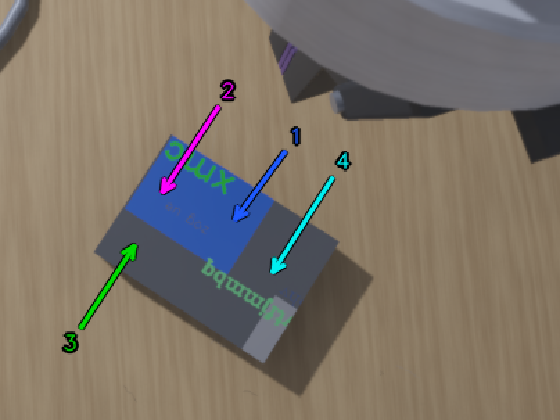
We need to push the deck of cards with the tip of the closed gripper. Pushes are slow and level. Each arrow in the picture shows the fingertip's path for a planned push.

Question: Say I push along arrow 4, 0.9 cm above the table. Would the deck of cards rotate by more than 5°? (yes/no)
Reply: yes
